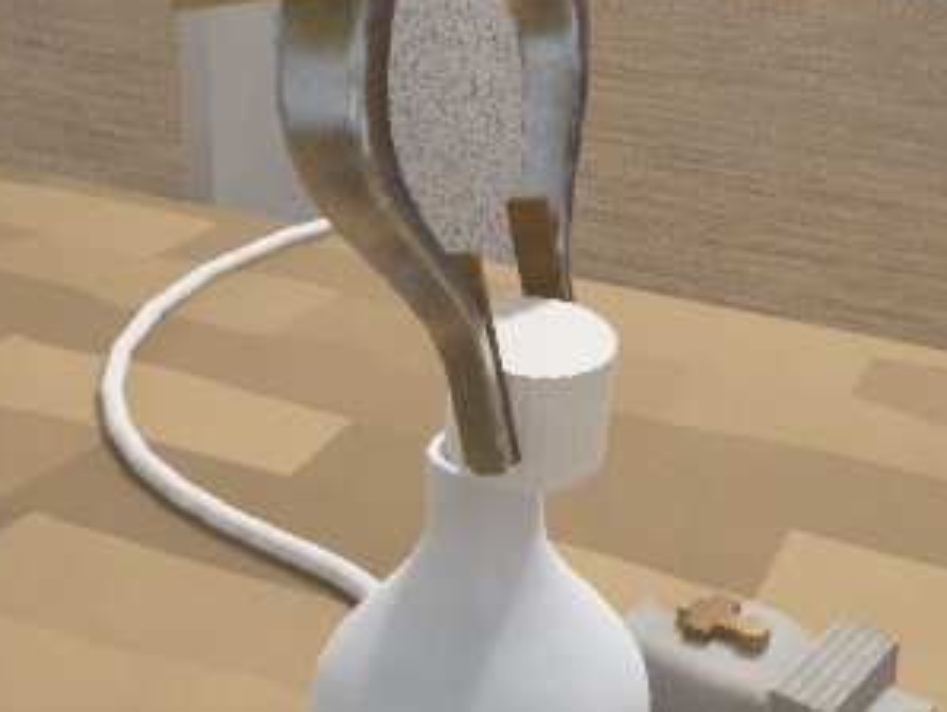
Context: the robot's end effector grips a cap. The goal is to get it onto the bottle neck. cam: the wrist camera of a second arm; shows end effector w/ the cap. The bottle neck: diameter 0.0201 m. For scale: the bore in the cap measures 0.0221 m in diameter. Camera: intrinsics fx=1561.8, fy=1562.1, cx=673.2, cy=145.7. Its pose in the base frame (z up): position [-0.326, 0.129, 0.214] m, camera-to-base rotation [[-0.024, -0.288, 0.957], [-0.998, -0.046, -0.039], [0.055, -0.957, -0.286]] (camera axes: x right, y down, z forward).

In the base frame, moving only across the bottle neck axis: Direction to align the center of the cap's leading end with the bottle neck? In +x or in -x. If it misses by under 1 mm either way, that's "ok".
+x
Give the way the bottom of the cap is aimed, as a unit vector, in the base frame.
[0.09, 0.07, -0.99]
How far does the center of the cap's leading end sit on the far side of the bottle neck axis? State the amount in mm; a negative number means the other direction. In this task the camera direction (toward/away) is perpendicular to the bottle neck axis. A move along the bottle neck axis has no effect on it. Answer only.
-16.8
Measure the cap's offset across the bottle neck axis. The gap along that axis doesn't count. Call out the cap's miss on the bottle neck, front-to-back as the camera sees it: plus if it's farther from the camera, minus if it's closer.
-16.8 mm
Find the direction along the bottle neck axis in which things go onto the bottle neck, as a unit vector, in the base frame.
[0.00, 0.00, -1.00]
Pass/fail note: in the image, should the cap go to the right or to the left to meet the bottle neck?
To the left
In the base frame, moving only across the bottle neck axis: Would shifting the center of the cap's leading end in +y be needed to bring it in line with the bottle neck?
yes
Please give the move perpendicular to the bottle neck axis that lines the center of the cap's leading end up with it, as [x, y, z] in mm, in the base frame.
[16.3, 7.4, 0.0]
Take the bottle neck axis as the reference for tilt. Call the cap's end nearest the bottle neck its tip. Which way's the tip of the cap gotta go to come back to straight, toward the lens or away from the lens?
Toward
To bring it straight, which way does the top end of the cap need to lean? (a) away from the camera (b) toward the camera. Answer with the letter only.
a
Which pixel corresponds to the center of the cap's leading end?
(524, 446)
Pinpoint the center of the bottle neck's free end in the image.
(486, 447)
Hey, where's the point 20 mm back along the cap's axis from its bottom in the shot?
(535, 338)
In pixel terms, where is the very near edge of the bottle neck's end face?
(485, 475)
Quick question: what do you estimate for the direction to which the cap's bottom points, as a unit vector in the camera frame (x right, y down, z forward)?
[-0.12, 0.92, 0.37]
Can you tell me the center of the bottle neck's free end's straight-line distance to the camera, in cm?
27.7 cm
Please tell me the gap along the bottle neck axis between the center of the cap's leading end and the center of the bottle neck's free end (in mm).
9.0 mm
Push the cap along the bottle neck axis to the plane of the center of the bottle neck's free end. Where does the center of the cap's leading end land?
(522, 496)
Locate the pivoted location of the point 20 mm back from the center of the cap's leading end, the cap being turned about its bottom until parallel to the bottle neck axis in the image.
(528, 332)
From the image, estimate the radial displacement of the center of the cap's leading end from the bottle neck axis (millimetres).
17.9 mm
